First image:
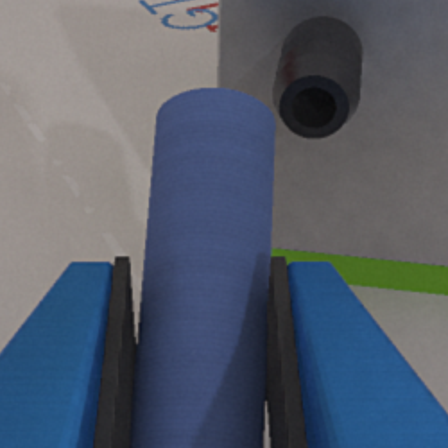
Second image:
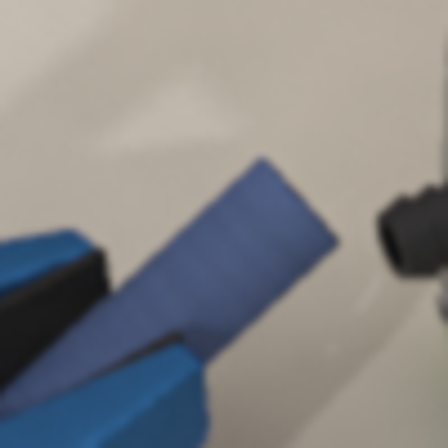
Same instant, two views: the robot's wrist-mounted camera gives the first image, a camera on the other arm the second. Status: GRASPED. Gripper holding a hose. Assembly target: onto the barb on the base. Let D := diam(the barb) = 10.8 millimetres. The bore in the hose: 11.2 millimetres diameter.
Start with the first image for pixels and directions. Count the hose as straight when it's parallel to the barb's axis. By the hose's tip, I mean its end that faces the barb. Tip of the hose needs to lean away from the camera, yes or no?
Yes
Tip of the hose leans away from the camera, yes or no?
No
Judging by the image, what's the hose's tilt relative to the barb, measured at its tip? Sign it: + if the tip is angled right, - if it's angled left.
-9°
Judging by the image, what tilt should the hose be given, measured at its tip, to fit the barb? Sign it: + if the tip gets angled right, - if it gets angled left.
9°
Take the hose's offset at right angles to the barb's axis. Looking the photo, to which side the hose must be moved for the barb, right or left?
Right
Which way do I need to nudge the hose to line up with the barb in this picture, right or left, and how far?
Right, 11 mm
